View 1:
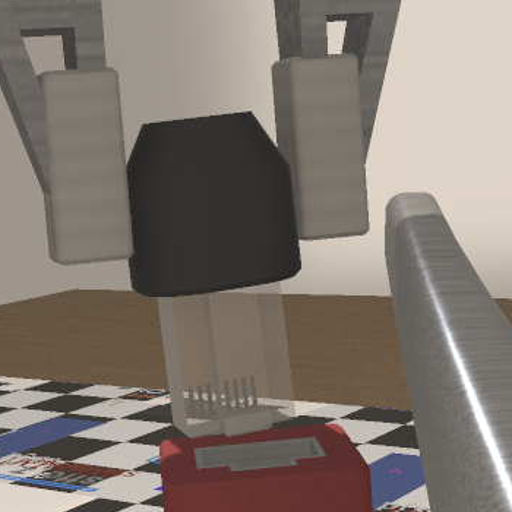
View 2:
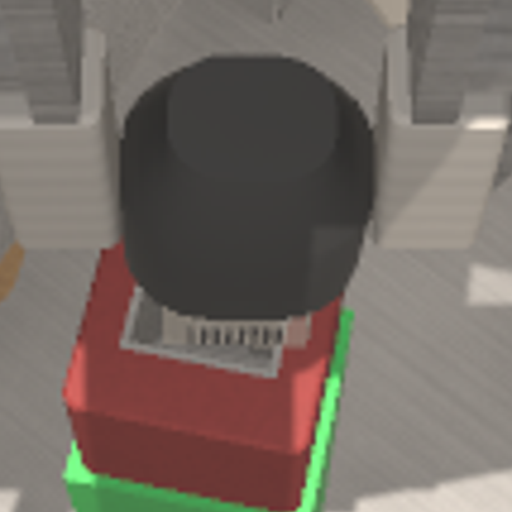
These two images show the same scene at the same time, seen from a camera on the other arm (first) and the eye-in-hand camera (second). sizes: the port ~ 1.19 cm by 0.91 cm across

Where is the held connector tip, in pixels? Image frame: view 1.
(234, 423)
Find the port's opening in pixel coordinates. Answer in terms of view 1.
(258, 452)
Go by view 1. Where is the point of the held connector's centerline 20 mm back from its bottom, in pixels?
(211, 235)
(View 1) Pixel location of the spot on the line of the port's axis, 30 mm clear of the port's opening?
(236, 168)
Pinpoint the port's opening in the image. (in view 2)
(208, 318)
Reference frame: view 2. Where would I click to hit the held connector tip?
(234, 308)
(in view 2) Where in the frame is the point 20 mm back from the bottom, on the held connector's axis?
(244, 200)
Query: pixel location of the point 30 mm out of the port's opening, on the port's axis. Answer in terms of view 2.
(200, 143)
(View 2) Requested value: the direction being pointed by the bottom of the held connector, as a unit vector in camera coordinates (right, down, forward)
[-0.04, 0.37, 0.93]
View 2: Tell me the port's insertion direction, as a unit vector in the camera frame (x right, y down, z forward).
[0.00, 0.38, 0.92]
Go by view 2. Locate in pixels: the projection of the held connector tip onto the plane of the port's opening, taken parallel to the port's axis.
(234, 324)
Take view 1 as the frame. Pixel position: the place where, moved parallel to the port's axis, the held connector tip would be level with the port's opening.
(236, 454)
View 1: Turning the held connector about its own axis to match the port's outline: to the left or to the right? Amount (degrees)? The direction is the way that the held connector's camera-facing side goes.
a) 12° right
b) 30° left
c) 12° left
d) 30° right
c
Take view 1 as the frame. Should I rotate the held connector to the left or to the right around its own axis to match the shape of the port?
left
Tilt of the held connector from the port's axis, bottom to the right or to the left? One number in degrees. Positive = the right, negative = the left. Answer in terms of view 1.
2
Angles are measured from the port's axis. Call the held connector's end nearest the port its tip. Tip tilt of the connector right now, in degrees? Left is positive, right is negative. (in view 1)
-2°
